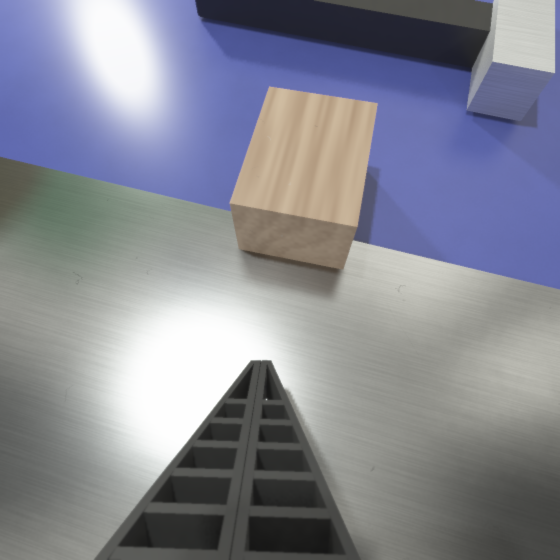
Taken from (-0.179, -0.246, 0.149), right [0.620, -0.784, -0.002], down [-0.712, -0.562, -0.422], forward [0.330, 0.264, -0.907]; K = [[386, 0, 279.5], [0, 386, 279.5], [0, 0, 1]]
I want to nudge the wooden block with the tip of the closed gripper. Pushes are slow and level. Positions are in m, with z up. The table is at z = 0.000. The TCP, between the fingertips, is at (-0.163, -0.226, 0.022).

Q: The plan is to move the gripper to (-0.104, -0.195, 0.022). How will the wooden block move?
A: It slides along with almost no turn.

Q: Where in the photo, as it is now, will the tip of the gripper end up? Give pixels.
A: (297, 209)

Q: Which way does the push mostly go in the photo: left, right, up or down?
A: up

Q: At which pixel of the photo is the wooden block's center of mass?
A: (306, 178)
